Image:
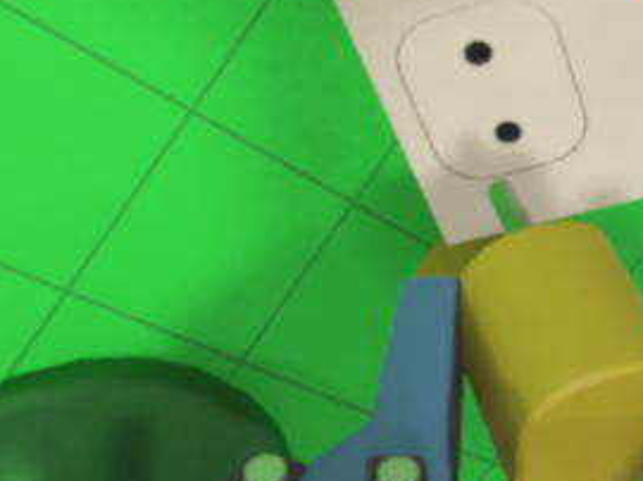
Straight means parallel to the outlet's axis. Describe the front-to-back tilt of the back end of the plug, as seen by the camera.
Leaning away from the camera

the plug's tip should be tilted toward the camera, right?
no

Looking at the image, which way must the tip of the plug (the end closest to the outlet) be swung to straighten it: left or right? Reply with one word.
right

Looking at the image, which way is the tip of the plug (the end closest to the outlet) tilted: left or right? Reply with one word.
left

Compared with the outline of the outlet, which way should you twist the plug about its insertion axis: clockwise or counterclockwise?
Twist it counterclockwise.

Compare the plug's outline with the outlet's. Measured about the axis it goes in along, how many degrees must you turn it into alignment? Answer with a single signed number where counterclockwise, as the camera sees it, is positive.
+18 degrees
